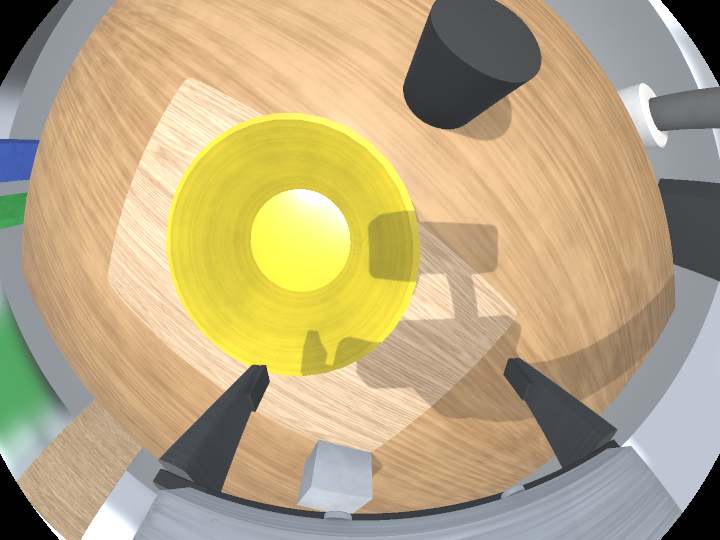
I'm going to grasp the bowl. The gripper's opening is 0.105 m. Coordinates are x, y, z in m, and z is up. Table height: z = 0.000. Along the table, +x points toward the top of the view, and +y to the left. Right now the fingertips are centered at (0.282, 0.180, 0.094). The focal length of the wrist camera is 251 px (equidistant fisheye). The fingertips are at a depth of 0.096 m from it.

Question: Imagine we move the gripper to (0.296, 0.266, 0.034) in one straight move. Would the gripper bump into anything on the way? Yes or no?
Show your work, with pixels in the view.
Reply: Path of the gripper's tip: (393, 377) to (249, 293)
Height above the table: 0.094 m to 0.034 m
After 0.067 m, a finger hits the bowl at (386, 326).
Answer: Yes

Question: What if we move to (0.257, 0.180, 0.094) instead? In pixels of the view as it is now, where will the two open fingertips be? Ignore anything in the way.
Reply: (278, 413) and (491, 405)
